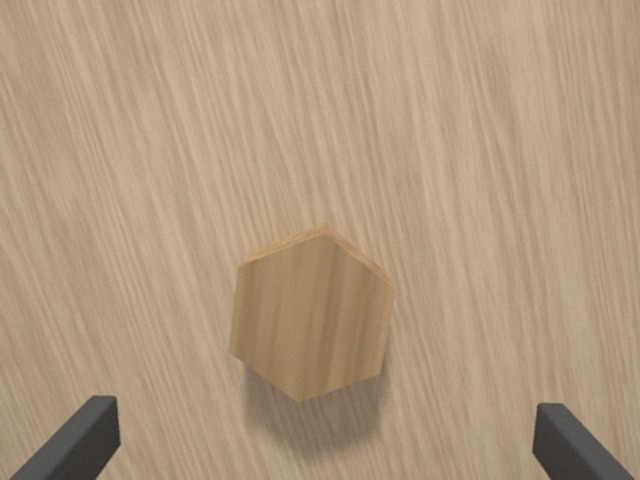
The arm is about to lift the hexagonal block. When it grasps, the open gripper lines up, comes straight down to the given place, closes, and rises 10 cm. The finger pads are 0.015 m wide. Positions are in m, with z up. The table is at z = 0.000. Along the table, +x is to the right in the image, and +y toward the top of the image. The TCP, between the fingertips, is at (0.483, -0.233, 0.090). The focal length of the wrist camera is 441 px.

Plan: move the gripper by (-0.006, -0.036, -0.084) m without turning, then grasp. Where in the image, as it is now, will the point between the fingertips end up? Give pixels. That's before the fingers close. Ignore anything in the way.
(313, 385)

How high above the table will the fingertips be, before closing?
0.006 m

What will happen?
A finger catches its edge, and pushes it aside.

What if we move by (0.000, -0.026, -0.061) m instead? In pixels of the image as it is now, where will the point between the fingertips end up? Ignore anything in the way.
(325, 392)

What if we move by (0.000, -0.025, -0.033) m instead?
(325, 434)

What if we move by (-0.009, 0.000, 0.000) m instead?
(290, 423)

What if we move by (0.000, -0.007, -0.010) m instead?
(325, 425)

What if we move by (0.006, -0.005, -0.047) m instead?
(343, 360)
